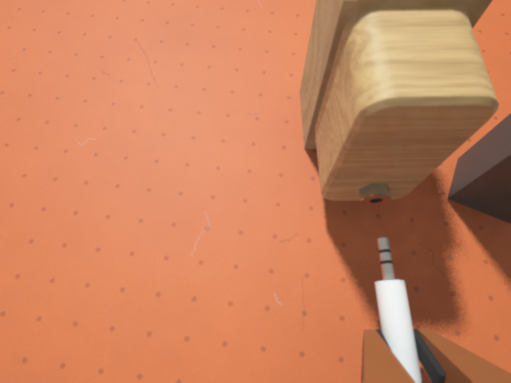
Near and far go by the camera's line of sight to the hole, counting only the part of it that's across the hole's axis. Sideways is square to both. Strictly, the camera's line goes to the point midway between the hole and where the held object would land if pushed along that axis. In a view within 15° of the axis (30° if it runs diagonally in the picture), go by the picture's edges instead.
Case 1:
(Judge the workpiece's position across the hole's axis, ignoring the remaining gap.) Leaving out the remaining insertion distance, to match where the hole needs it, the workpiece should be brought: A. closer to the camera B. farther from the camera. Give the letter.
A
